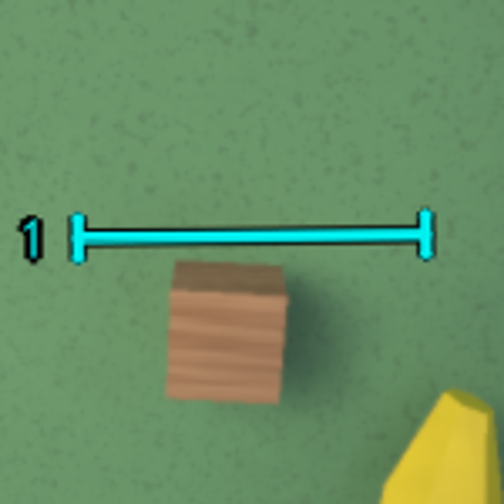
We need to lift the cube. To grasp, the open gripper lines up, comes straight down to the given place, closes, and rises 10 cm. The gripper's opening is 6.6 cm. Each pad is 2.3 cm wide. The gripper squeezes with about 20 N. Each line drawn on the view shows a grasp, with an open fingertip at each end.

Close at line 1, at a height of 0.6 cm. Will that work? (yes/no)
yes
